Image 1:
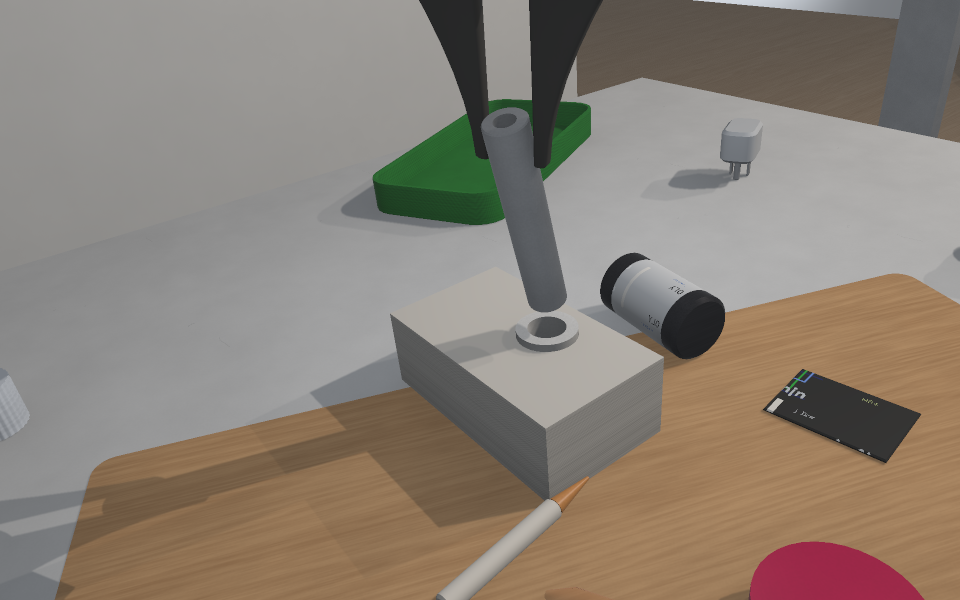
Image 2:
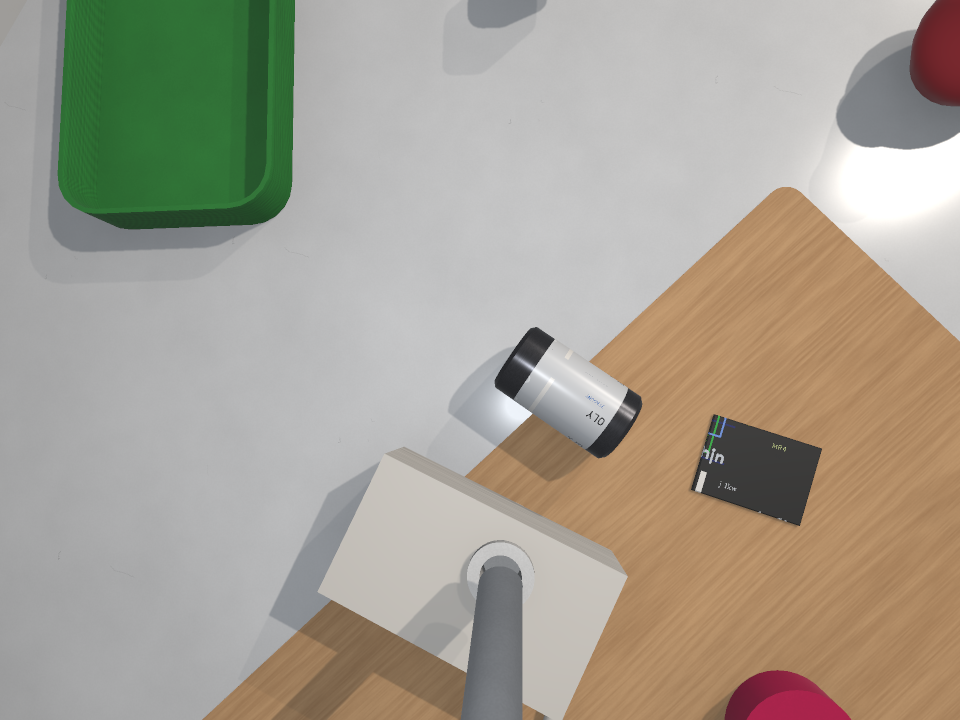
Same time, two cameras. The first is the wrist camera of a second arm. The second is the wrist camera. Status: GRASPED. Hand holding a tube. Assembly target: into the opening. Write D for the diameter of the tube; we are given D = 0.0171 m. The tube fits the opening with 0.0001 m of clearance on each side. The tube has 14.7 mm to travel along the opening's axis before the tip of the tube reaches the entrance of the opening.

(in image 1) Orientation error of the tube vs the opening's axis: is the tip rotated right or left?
right

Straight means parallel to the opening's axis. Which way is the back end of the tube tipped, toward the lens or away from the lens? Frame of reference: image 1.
Toward the lens

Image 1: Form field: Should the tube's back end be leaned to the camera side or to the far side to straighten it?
The back end should be leaned 16° to the far side.
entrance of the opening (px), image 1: (546, 327)
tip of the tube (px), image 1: (547, 297)
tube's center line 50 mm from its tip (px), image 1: (526, 209)
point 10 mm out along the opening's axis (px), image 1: (545, 307)
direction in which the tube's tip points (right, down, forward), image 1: [0.23, 0.67, 0.70]
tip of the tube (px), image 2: (500, 586)
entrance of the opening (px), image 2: (500, 577)
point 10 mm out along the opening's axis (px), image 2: (499, 585)
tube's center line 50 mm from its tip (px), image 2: (493, 691)
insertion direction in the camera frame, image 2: [0.07, 0.08, 0.99]
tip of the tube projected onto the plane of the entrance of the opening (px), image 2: (501, 574)
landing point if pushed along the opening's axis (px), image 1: (548, 326)
